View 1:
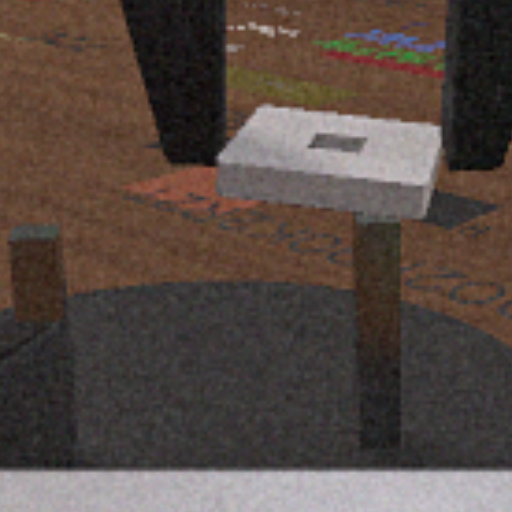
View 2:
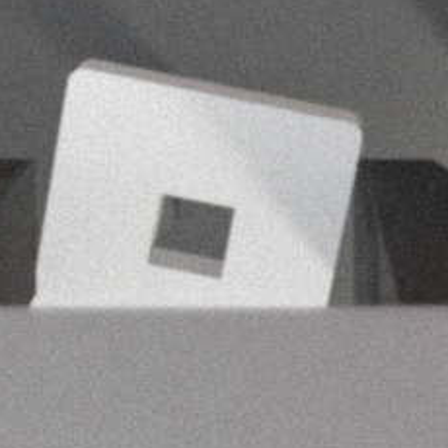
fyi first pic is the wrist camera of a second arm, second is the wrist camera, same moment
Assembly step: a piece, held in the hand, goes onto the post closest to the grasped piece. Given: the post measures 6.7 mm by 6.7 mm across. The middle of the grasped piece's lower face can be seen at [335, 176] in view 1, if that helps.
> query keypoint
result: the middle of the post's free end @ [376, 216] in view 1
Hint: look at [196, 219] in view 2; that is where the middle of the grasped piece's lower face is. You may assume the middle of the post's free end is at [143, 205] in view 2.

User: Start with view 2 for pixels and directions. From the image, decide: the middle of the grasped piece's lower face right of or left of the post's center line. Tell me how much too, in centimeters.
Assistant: 0.60 cm right

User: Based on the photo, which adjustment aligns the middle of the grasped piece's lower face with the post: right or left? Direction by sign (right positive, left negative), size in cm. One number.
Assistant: -0.60

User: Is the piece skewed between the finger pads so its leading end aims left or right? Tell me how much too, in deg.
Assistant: 2.3° right

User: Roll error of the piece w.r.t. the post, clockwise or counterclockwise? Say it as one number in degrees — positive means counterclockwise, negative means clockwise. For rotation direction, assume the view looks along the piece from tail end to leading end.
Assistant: -14.7

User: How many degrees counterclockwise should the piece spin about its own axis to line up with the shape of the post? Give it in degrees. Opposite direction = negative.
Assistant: +14.7

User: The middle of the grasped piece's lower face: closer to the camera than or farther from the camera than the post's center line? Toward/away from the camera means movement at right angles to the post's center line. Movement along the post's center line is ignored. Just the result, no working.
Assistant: closer

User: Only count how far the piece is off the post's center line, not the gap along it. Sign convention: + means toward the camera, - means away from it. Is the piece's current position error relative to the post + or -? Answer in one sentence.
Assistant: The error is +.

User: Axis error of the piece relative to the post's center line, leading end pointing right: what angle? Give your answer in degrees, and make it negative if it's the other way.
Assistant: +4.8

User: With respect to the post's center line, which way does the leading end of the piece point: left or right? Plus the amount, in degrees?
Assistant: 4.8° right

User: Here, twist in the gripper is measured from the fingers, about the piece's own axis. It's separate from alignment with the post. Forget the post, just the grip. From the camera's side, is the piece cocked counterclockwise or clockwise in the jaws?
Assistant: clockwise

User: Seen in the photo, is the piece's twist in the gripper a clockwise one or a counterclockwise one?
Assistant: It's a clockwise twist.

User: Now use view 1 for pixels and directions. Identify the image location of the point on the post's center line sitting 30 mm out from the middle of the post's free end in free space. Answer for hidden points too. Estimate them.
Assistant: [375, 25]

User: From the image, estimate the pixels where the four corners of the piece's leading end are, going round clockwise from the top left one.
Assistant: [259, 136], [442, 158], [423, 221], [213, 196]

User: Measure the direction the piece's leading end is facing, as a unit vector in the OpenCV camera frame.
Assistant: [-0.11, 0.94, 0.32]

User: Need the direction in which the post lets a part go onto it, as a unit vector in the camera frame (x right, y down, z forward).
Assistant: [-0.03, 0.95, 0.30]

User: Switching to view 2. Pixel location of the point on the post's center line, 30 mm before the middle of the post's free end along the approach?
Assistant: [118, 322]

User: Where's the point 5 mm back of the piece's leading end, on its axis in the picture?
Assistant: [191, 235]

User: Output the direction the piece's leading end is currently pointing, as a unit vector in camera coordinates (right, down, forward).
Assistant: [0.04, -0.18, 0.98]

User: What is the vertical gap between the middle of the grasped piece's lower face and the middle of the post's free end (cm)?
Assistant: 0.70

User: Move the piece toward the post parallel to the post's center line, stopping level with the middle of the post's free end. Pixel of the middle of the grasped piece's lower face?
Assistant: [199, 197]

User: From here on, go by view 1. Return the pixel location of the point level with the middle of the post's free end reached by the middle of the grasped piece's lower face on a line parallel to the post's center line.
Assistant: [336, 219]

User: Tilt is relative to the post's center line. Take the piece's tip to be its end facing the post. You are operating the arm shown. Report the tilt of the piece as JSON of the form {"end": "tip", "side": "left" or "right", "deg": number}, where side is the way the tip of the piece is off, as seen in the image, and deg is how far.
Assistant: {"end": "tip", "side": "left", "deg": 4.6}
